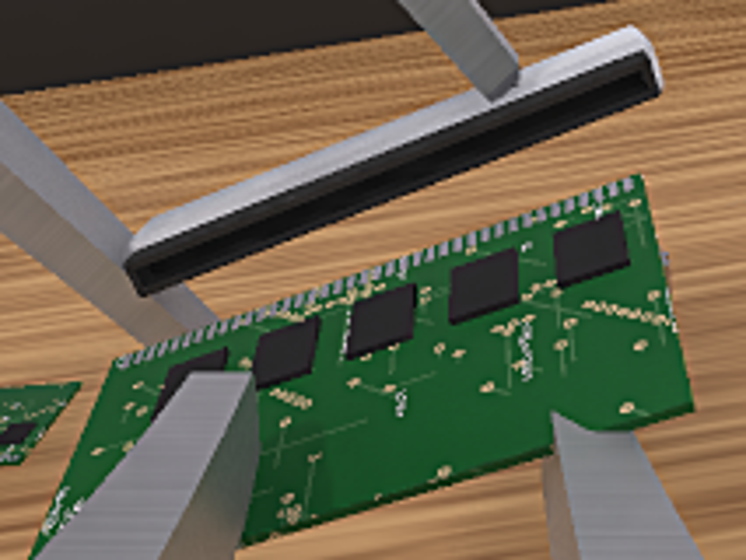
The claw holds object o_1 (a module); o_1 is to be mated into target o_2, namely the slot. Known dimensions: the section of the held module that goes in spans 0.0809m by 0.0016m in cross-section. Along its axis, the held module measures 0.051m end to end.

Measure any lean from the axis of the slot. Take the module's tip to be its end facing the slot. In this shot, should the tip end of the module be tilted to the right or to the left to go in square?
It should be tilted to the right.
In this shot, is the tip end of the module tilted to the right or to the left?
It's tilted to the left.
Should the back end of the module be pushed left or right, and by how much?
Left, 4°
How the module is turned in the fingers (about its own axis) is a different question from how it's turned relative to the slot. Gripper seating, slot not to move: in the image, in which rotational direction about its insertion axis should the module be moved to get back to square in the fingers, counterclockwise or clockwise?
Clockwise
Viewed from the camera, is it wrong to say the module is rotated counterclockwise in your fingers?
No
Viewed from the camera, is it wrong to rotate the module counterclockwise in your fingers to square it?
Yes
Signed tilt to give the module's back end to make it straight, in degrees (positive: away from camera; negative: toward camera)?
-12°
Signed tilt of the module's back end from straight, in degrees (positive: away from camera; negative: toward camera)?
+12°
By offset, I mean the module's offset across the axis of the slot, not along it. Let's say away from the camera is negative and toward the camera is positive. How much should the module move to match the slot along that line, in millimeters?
+8.9 mm
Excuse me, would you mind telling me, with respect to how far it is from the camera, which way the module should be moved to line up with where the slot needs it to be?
Nearer the camera
